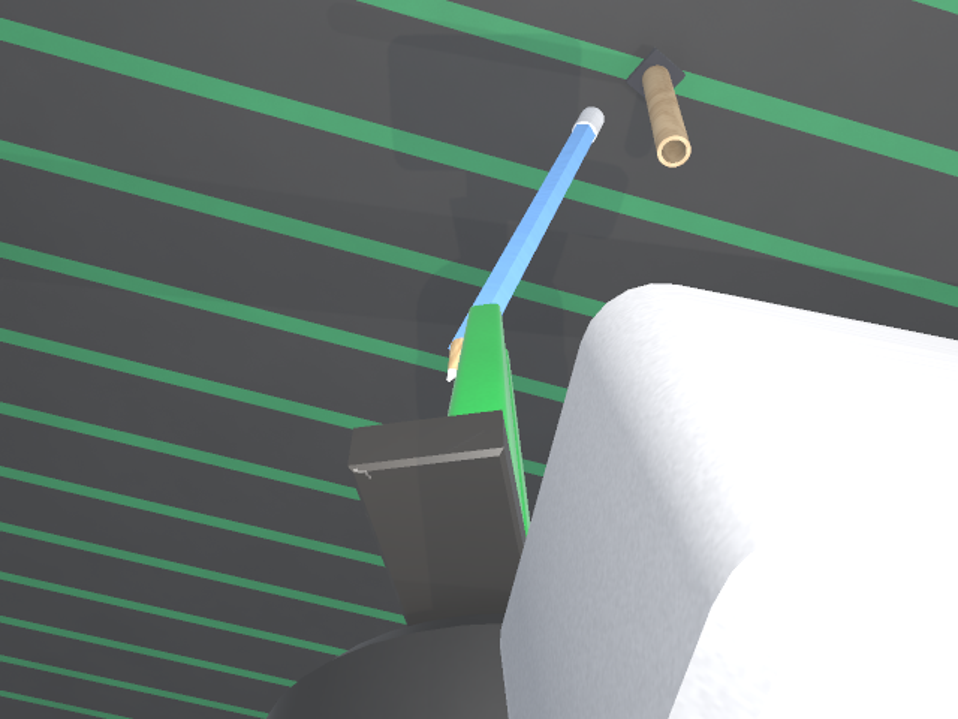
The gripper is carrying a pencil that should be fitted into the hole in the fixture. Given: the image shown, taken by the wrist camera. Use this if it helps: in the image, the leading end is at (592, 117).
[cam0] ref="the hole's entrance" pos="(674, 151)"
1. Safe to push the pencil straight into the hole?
No. Swing the pencil's tail end 14° right, pivoting on its leading end. Move the pencil 22.9 mm right and 20.8 mm away from the camera. Then guide it straight in.

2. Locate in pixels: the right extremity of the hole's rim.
(686, 148)

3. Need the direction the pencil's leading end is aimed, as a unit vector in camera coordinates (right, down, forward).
[0.33, -0.62, 0.71]

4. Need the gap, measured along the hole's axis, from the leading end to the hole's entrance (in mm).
9.7

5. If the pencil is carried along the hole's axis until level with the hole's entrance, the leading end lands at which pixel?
(592, 106)

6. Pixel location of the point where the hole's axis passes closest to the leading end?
(677, 163)
